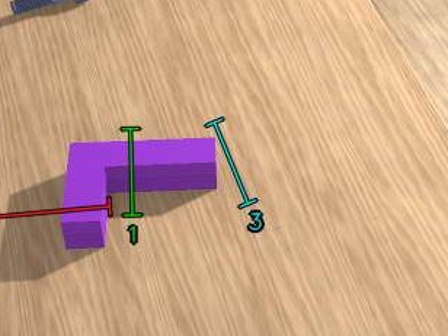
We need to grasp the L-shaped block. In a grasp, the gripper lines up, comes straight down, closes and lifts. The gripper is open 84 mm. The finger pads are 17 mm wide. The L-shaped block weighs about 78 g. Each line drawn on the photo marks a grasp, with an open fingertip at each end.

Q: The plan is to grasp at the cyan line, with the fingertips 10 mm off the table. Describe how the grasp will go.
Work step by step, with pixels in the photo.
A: Open fingertips: (214, 122) and (248, 203)
Way in: clear.
The fingers overlap it by 14 mm from their tips.
They only catch its edge, so the first finger pushes it aside.
Answer: A finger catches its edge, and pushes it aside.
